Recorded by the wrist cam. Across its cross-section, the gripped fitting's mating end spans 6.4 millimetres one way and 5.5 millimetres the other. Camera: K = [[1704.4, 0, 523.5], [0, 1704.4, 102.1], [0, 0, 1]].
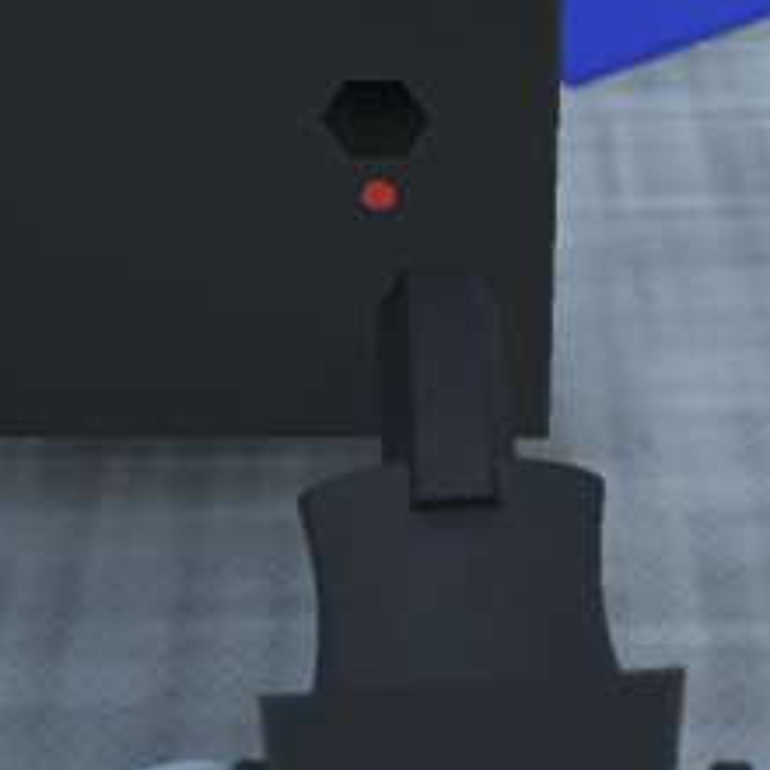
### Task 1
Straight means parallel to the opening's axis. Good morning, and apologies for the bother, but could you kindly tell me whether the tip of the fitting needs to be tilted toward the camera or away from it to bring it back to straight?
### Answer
Toward
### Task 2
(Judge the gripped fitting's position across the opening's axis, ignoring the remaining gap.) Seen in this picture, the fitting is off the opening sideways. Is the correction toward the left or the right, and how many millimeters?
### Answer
Toward the left, 4.2 mm
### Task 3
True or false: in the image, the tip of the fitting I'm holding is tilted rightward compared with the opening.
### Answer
False
